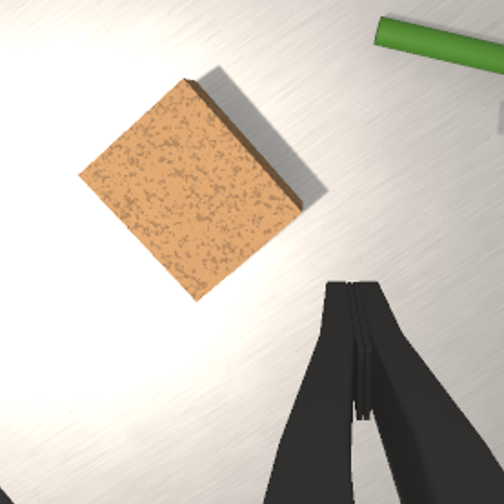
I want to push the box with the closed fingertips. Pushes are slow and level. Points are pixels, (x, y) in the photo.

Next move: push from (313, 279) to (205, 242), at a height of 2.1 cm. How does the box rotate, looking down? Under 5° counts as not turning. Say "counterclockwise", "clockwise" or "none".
clockwise
